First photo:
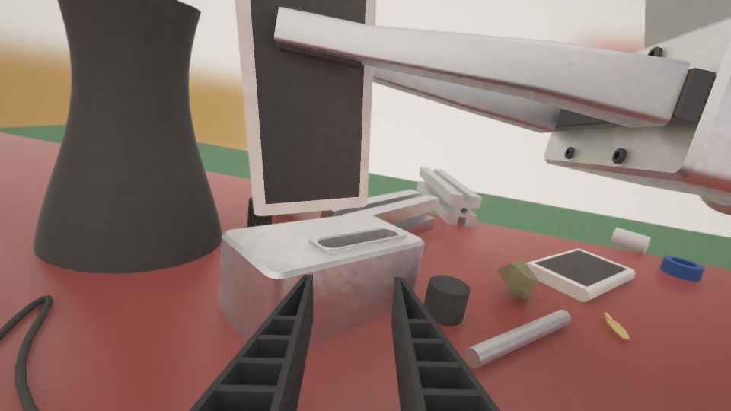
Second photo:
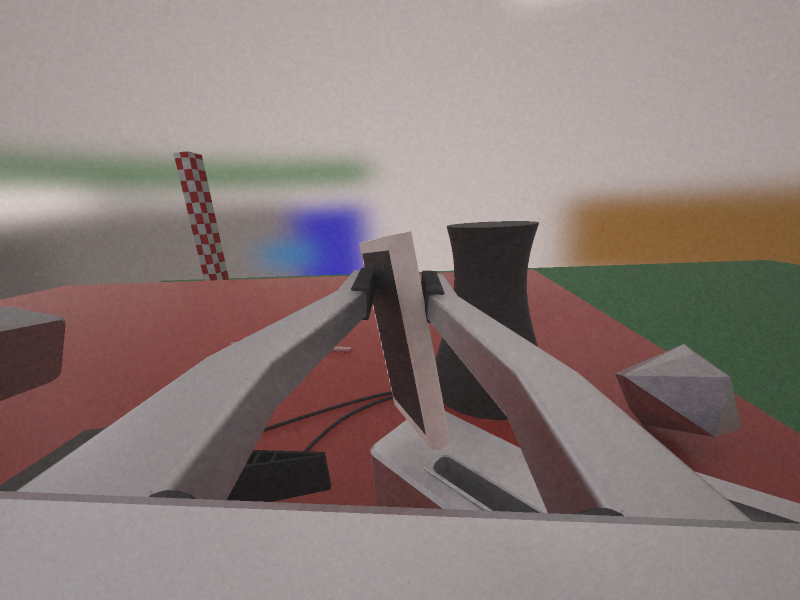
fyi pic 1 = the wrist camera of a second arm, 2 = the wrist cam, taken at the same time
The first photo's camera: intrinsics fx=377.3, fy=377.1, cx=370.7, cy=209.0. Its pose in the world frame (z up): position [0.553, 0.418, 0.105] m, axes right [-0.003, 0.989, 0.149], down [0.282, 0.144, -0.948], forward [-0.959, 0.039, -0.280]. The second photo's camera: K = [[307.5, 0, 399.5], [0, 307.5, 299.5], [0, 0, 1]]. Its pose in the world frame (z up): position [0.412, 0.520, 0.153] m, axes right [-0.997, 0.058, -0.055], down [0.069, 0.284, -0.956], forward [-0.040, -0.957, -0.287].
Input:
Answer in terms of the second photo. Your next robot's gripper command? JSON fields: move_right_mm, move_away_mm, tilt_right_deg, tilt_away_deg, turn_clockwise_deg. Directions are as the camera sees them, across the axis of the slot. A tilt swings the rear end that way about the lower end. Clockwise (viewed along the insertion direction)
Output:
{"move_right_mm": 28.0, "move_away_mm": -17.5, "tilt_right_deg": 9, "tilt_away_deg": -4, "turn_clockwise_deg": -24}

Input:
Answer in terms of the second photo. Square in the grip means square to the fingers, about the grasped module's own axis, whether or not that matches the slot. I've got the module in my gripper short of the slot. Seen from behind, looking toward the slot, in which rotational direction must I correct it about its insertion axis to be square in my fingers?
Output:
Clockwise

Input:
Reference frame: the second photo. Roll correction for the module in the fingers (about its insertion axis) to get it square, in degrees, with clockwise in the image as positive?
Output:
22°
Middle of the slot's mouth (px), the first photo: [361, 236]
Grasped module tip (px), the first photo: [312, 207]
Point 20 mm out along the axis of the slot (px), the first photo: [367, 198]
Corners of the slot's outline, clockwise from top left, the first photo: [314, 239], [387, 227], [402, 234], [328, 248]
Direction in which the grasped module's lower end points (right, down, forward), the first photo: [-0.05, 0.91, 0.41]
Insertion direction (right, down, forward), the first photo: [-0.15, 0.95, 0.28]
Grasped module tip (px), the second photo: [418, 420]
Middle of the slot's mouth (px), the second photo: [484, 489]
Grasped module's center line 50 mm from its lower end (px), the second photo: [397, 317]
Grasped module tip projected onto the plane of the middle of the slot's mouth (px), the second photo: [420, 453]
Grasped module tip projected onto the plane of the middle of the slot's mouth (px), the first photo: [307, 248]
